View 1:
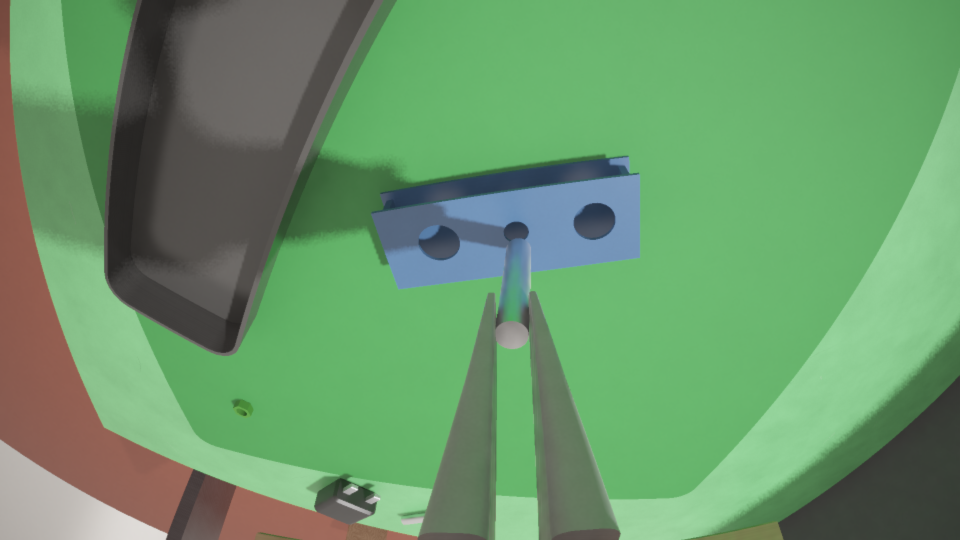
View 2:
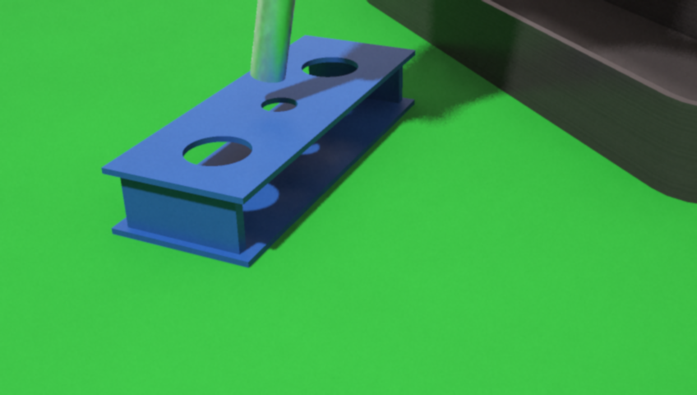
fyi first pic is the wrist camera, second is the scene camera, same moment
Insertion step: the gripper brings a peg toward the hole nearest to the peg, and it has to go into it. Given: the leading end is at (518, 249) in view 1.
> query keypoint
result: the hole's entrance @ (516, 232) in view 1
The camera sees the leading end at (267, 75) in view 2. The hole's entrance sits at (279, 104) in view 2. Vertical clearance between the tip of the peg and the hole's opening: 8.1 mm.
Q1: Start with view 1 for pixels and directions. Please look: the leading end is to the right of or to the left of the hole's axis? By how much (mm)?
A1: 0.6 mm right

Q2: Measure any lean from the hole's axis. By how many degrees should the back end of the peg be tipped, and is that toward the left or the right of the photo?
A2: 3°, toward the right.

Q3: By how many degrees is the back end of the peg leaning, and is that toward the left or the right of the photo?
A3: 3°, toward the left.

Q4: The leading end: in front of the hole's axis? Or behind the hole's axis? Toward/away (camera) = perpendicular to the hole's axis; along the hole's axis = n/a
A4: Behind

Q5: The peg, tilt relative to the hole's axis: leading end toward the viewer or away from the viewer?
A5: Away

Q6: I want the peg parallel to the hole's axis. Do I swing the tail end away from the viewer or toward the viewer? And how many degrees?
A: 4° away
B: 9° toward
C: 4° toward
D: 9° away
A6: D
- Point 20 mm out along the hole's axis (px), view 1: (517, 261)
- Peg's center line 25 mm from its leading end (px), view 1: (516, 281)
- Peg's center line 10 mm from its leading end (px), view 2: (271, 40)
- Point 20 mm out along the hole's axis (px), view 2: (275, 33)
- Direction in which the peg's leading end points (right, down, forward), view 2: [-0.15, 0.85, 0.50]
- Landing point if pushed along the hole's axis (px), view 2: (269, 103)
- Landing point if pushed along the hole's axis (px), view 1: (517, 238)
